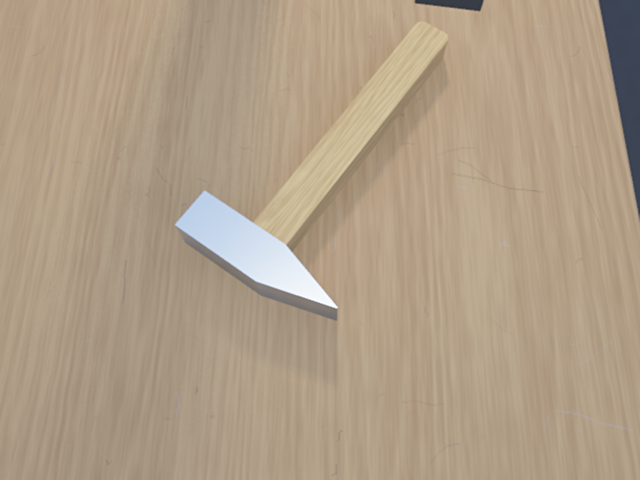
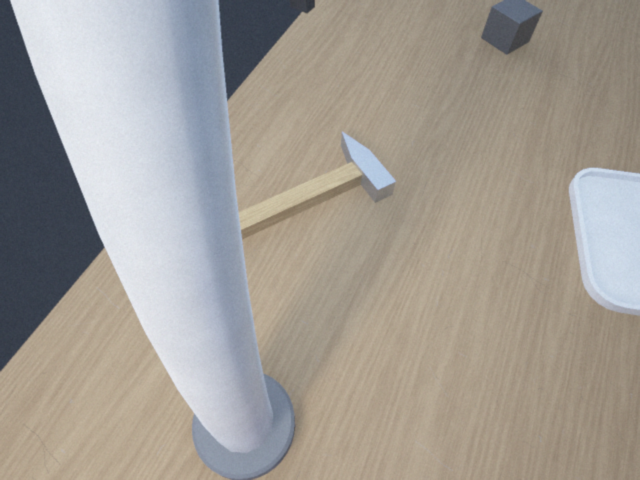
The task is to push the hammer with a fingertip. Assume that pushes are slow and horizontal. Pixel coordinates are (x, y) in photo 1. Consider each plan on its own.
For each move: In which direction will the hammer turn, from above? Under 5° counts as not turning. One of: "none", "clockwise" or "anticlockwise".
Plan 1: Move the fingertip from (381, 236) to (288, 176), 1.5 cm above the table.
anticlockwise
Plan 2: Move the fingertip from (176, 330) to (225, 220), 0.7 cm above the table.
clockwise
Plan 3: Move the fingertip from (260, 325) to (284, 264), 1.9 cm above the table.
anticlockwise
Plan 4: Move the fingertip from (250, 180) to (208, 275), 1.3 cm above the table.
anticlockwise
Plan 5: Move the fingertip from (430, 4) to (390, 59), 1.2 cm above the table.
none
